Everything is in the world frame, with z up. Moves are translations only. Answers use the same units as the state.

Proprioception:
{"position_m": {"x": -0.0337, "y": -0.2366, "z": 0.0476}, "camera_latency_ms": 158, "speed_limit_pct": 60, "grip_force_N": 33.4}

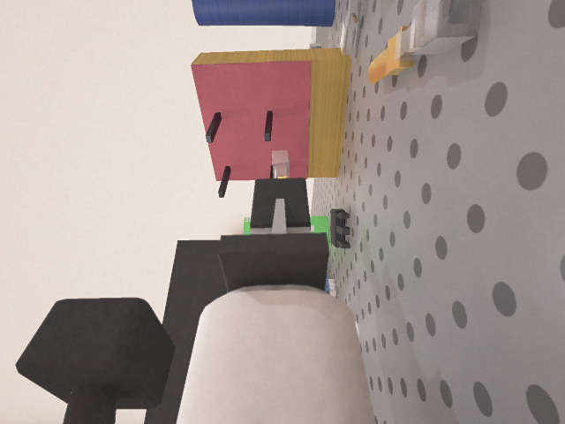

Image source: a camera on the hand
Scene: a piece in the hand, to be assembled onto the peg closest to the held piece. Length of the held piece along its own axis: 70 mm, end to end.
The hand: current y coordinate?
-0.2366 m
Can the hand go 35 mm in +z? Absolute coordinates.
{"x": -0.0337, "y": -0.2366, "z": 0.0826}
